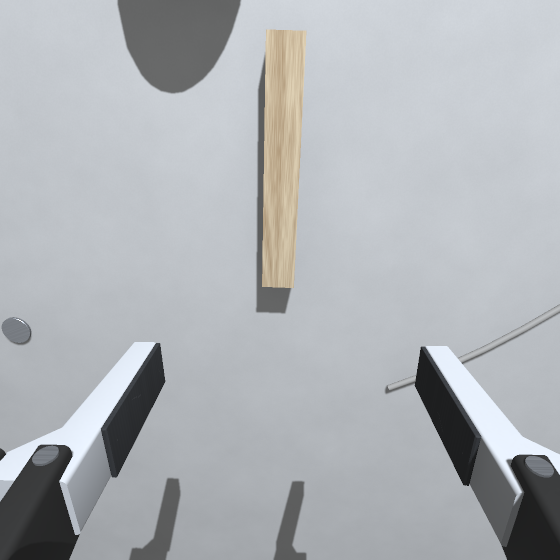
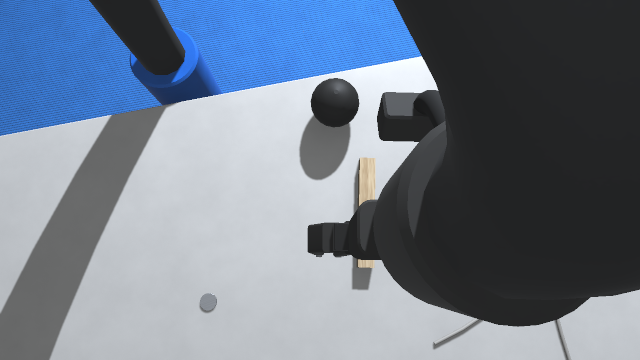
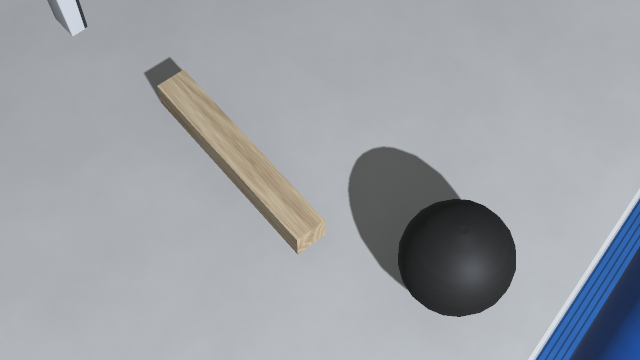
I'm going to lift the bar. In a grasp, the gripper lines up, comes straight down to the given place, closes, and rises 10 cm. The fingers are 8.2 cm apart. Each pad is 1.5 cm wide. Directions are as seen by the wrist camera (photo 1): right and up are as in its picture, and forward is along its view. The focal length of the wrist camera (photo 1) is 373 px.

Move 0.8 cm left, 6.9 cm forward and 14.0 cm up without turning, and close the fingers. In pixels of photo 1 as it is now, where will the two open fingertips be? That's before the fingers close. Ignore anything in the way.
(190, 57) and (352, 56)

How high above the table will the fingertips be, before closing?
0.8 cm

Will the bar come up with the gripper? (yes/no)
yes
